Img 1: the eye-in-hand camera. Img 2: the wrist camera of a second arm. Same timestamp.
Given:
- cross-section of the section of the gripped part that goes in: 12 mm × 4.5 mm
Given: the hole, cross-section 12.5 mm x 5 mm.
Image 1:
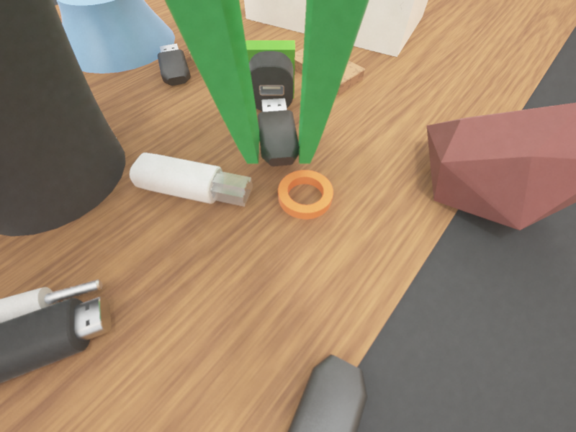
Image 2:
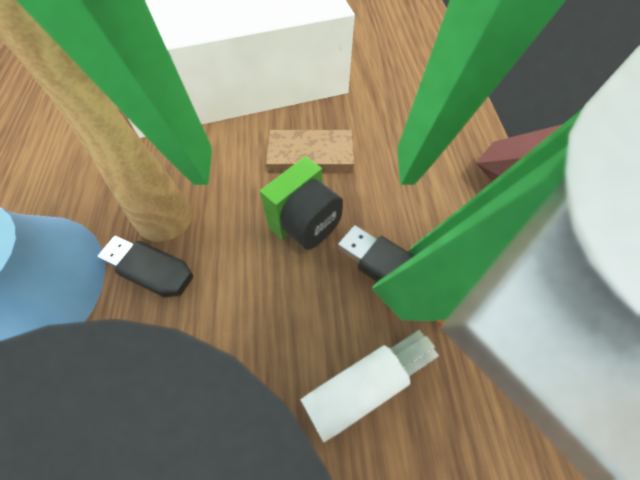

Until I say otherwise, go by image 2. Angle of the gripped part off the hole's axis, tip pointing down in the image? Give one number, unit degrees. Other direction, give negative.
6

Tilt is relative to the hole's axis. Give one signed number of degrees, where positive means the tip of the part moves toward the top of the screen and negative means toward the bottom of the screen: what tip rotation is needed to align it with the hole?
6

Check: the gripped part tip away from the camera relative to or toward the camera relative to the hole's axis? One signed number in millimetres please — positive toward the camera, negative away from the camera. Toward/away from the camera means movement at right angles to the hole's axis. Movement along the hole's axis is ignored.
-1

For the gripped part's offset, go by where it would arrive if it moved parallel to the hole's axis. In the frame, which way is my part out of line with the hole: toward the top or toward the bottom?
top
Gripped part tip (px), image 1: [273, 102]
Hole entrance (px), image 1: [271, 90]
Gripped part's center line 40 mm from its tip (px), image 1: [281, 157]
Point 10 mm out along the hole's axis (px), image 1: [271, 101]
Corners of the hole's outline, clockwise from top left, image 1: [259, 86], [283, 86], [283, 94], [260, 94]
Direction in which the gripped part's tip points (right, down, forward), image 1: [-0.11, -0.82, 0.56]
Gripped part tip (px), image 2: [346, 236]
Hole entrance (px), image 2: [325, 223]
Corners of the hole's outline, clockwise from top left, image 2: [315, 229], [335, 211], [334, 218], [315, 235]
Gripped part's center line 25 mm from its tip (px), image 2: [395, 268]
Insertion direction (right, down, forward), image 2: [-0.71, -0.61, 0.34]
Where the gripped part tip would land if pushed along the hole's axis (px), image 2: [327, 221]
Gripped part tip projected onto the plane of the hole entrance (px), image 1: [274, 90]

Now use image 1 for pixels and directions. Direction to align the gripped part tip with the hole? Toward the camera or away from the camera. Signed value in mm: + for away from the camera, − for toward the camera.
0
